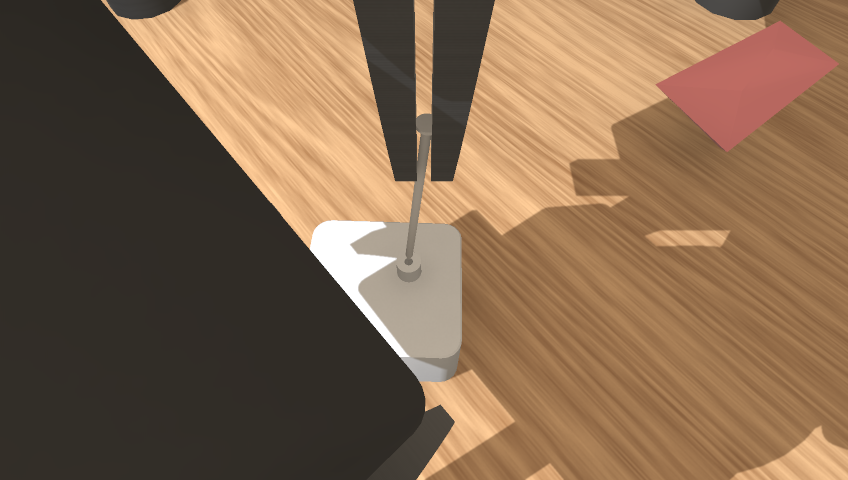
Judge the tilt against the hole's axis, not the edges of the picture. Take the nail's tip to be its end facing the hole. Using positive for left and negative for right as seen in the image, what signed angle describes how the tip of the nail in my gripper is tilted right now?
5°
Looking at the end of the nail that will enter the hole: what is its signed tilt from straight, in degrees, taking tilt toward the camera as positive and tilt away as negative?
-5°
